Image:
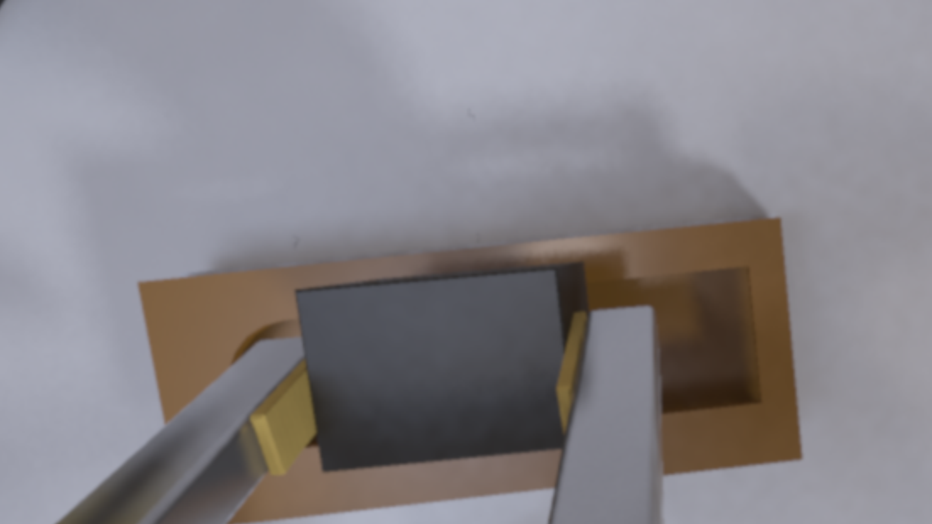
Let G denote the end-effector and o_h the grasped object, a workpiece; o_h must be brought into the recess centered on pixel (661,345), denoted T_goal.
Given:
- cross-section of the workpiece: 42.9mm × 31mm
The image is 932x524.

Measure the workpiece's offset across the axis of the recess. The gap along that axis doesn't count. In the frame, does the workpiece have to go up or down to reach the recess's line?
It has to go down in the frame.
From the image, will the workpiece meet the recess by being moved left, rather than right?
No
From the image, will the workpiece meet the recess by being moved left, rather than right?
No
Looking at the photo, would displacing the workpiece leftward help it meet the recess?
No
